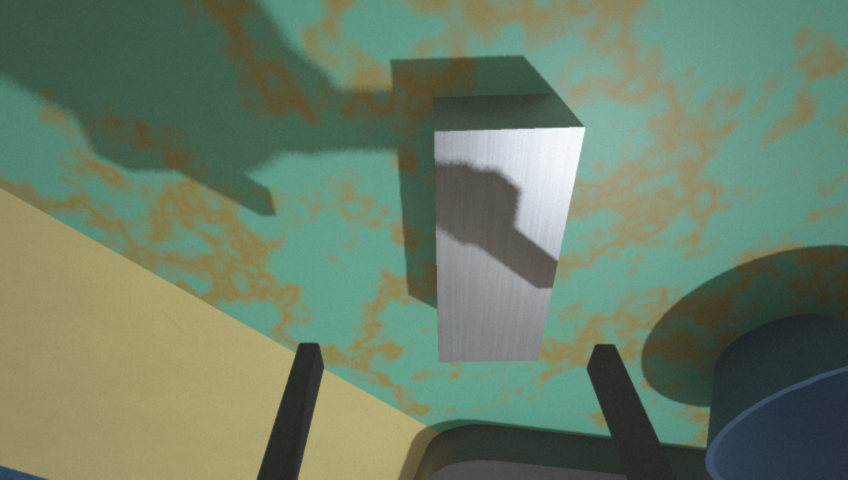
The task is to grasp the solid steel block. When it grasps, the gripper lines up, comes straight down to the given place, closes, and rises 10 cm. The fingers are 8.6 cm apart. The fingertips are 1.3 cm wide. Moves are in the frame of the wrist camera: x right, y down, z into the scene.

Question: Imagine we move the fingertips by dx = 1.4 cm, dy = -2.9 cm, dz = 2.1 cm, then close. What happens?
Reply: It's held firmly, and lifts cleanly.

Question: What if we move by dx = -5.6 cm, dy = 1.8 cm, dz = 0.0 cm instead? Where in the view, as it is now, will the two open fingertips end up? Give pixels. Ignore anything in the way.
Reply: (147, 411) and (415, 413)

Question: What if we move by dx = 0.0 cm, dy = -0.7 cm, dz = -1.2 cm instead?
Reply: (312, 342) and (605, 344)

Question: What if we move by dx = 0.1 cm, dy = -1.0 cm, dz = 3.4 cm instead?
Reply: (344, 308) and (558, 309)

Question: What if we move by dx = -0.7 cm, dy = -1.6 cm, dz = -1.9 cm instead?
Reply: (280, 317) and (593, 318)

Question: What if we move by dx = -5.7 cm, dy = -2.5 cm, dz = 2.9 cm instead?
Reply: (195, 271) and (415, 272)

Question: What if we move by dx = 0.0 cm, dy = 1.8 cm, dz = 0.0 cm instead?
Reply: (322, 412) and (590, 413)
